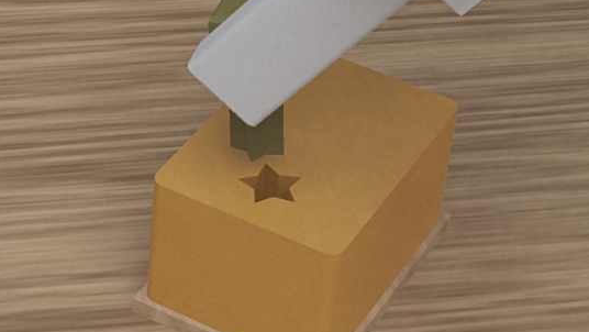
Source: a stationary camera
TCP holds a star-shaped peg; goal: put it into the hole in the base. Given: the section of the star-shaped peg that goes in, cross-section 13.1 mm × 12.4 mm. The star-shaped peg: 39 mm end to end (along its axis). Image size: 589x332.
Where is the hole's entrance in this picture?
[270, 184]

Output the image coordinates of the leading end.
[259, 145]

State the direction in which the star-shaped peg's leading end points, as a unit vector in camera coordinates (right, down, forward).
[0.06, 0.84, 0.54]

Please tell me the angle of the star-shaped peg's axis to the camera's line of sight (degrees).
54°

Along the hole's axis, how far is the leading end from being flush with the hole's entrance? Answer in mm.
8.1 mm

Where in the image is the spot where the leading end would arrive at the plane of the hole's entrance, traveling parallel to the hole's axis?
[256, 172]

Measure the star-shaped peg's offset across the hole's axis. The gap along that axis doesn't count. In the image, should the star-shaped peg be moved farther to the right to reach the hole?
Yes

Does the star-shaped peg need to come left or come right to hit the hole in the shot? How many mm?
Right, 3.6 mm

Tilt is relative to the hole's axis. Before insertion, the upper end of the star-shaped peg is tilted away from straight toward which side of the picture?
Left

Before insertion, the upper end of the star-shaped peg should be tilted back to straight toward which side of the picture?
Right

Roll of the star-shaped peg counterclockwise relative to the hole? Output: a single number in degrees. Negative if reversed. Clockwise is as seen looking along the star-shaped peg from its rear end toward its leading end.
12

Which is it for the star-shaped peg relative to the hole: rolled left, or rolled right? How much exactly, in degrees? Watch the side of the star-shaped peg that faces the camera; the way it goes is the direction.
right, 12°

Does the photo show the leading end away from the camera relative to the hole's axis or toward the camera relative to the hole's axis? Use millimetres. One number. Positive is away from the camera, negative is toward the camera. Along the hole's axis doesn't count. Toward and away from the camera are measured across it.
4.0

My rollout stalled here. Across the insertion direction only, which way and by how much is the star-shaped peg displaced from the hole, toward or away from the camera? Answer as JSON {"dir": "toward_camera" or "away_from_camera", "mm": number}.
{"dir": "away_from_camera", "mm": 4.0}

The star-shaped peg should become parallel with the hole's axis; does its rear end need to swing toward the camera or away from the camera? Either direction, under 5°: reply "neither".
neither
